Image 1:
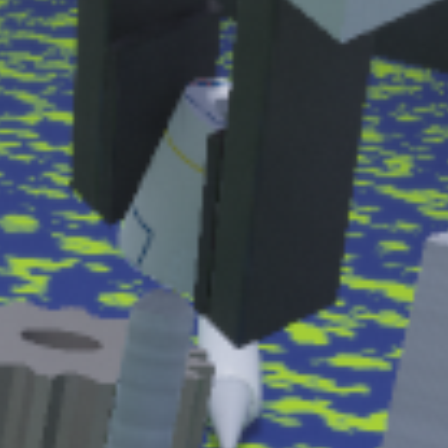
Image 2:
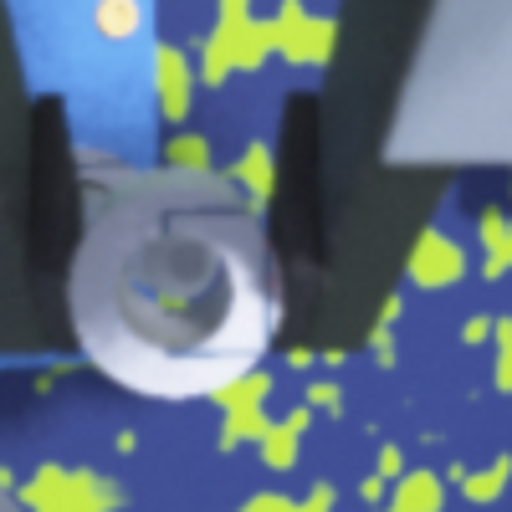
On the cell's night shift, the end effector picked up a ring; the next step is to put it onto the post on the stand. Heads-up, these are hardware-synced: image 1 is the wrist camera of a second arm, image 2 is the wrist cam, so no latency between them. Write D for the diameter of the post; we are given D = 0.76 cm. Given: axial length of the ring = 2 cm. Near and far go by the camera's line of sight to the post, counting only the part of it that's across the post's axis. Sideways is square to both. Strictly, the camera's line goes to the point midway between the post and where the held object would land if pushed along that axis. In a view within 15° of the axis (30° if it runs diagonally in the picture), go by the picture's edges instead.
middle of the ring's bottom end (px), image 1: (182, 262)
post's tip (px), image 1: (166, 293)
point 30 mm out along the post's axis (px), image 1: (212, 39)
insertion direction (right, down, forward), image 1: [-0.11, 0.93, 0.36]
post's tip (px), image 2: (188, 262)
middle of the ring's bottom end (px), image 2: (175, 256)
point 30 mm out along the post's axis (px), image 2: (326, 319)
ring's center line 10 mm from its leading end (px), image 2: (175, 273)
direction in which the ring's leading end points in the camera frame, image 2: [0.03, -0.15, 0.99]
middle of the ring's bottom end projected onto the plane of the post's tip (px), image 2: (158, 249)
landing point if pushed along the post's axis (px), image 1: (175, 300)

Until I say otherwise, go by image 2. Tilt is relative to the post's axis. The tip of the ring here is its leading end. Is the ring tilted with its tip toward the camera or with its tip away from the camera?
It's tilted 19° with its tip away from the camera.

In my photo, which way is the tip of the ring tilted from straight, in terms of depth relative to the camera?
Away from the camera

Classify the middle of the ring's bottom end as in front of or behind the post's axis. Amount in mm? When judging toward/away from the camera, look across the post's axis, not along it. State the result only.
3.4 mm in front

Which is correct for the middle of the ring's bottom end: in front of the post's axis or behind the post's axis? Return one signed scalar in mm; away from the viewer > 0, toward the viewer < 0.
-3.4

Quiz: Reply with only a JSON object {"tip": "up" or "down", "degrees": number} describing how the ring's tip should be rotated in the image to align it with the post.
{"tip": "down", "degrees": 8}

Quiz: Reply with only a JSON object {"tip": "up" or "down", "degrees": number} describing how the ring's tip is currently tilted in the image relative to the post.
{"tip": "up", "degrees": 8}

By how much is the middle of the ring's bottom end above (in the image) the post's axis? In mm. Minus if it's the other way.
0.1

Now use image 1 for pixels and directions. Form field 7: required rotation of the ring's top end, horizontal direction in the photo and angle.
Left, 14°

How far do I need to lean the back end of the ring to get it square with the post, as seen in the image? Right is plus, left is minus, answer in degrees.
-14°

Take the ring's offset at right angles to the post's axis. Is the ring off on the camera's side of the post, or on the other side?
the camera's side

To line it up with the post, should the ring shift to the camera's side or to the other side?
the other side
